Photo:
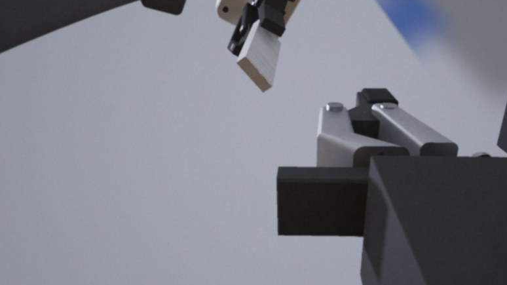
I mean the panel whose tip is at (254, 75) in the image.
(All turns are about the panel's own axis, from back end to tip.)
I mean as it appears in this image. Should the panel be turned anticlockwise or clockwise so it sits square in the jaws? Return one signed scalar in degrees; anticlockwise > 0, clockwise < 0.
+22
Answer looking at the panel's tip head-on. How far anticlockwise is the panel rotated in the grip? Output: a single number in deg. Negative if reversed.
-22
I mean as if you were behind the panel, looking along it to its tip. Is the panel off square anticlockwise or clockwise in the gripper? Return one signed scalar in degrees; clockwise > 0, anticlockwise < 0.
-22
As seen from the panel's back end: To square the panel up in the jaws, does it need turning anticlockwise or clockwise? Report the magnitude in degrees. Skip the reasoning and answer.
22° clockwise
